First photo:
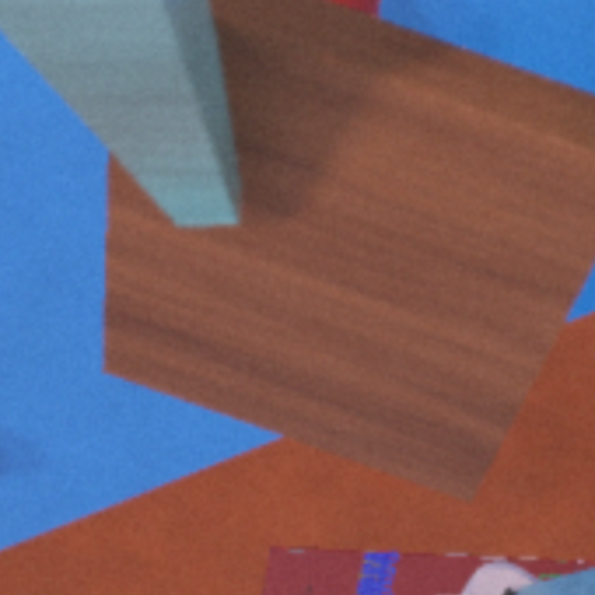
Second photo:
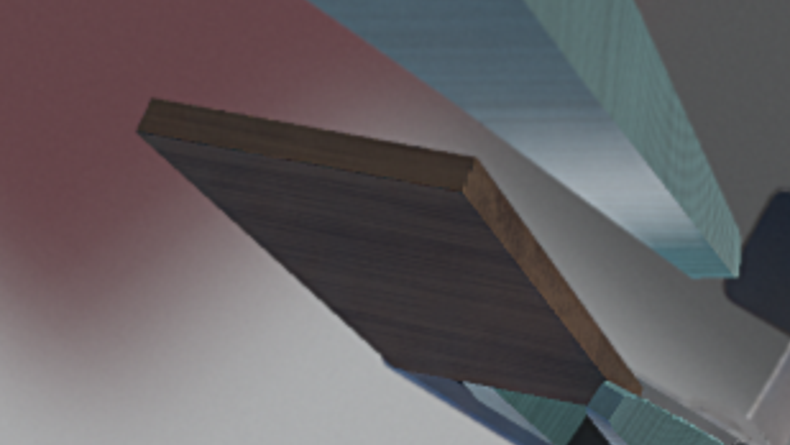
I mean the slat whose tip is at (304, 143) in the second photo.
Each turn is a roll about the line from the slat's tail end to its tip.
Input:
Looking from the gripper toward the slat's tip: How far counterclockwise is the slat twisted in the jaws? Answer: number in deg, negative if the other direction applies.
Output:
-18
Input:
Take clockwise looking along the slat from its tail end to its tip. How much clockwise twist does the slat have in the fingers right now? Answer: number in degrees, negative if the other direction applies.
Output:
18
